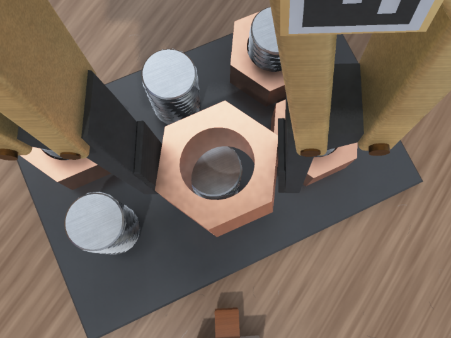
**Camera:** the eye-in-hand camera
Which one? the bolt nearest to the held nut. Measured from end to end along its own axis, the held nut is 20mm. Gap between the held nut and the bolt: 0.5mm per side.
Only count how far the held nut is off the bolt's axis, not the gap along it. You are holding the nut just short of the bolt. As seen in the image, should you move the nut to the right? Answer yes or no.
No
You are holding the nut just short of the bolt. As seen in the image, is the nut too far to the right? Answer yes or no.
Yes
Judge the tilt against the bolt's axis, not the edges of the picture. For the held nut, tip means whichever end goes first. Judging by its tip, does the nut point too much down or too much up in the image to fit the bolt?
down
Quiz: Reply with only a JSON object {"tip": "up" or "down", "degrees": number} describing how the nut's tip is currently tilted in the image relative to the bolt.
{"tip": "down", "degrees": 2}
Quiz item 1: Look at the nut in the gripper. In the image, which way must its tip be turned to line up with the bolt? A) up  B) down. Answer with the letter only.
A
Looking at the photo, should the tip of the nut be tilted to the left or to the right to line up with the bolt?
To the left.
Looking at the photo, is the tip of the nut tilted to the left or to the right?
To the right.
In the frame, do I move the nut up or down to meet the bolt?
up
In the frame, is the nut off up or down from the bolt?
down
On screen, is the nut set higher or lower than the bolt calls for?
lower
